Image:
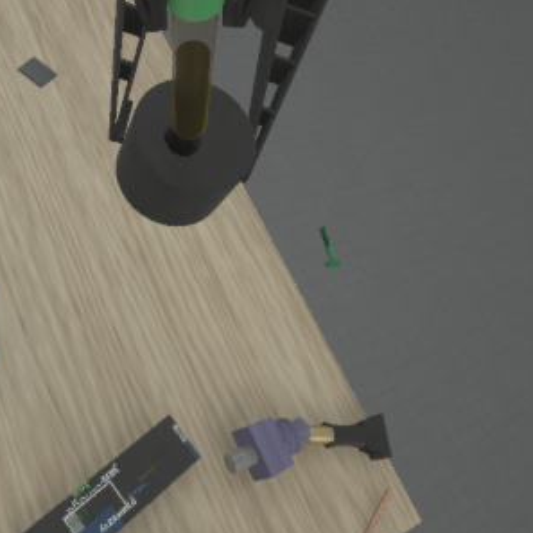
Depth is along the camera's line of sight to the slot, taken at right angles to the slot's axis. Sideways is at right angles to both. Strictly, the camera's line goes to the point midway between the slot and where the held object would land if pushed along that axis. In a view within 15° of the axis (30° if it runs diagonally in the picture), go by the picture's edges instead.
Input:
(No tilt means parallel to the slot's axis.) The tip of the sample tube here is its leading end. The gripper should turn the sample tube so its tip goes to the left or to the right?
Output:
So the tip goes to the left.
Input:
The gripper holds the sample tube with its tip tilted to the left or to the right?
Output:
The tip is tilted to the right.
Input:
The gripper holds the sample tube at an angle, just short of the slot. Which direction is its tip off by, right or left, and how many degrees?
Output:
Right, 15 degrees
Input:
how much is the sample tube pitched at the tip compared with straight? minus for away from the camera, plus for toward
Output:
-9°
